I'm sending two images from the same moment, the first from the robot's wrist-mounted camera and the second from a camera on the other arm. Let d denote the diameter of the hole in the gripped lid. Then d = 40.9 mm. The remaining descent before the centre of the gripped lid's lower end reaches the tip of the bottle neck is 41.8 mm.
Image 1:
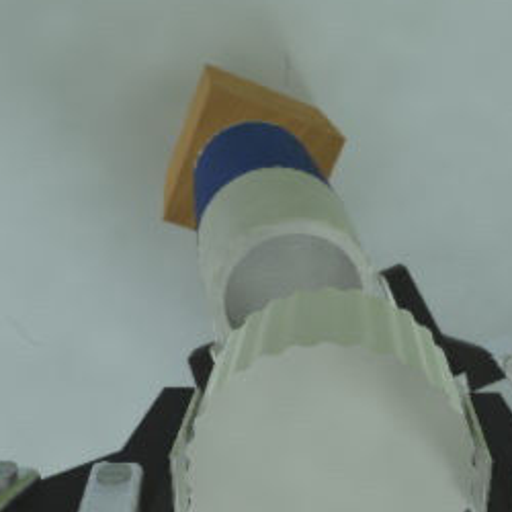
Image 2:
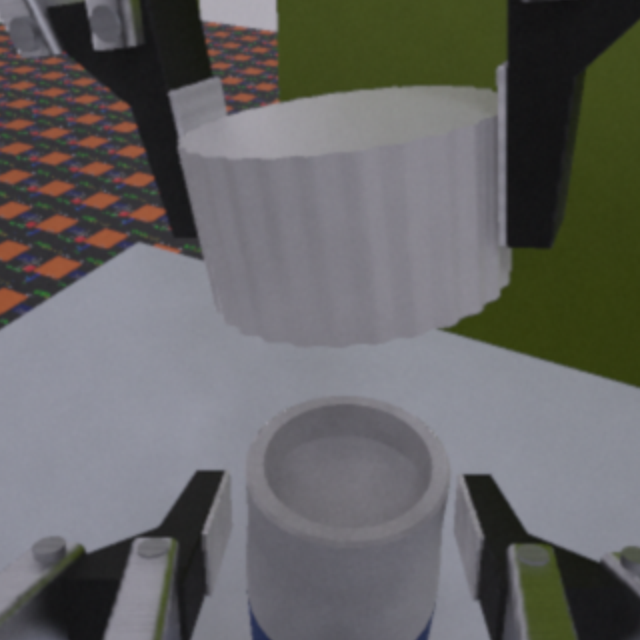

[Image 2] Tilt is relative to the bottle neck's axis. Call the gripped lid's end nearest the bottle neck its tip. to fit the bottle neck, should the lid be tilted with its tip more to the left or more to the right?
left

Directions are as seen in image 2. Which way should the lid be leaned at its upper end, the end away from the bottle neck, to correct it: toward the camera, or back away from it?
Toward the camera

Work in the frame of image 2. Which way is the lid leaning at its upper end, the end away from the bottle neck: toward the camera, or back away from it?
Back away from it

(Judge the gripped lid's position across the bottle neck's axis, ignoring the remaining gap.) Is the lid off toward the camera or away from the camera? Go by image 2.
toward the camera

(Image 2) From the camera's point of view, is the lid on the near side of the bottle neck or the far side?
The near side.
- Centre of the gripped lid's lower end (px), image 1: [331, 401]
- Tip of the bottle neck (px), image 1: [294, 299]
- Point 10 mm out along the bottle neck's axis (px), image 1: [300, 318]
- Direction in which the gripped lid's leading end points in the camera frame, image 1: [0.01, -0.31, 0.95]
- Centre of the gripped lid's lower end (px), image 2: [360, 277]
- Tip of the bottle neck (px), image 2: [348, 460]
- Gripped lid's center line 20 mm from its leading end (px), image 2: [344, 143]
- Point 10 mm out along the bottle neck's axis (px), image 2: [350, 422]
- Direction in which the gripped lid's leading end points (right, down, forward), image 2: [0.12, 0.87, 0.49]
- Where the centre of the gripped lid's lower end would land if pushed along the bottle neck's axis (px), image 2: [350, 466]
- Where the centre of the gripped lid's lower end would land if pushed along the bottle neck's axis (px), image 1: [298, 304]

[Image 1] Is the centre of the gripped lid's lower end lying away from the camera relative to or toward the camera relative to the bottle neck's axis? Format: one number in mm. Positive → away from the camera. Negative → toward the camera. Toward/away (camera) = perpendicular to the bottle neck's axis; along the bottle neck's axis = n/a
+1.6

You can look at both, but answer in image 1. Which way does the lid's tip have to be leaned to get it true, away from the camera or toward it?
Toward

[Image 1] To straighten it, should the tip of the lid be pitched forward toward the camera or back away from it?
The tip should be pitched forward toward the camera.
